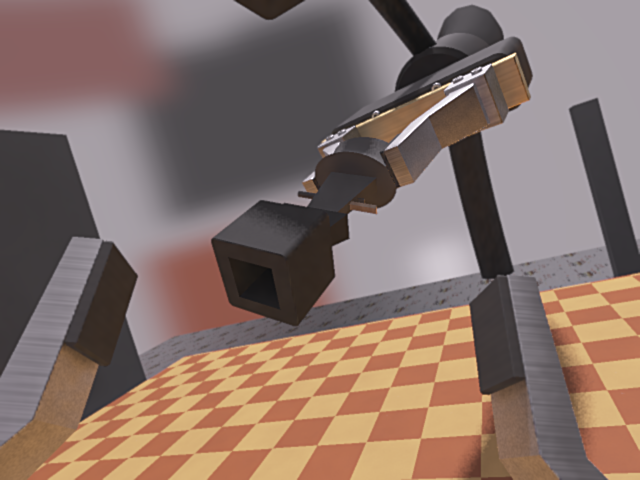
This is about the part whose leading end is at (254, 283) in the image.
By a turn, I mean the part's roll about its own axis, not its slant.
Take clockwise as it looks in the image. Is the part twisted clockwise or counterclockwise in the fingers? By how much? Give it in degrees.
Clockwise, 25.7°

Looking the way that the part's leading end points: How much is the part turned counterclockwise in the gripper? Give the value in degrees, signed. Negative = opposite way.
25.7

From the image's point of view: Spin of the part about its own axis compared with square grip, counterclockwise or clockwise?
Clockwise
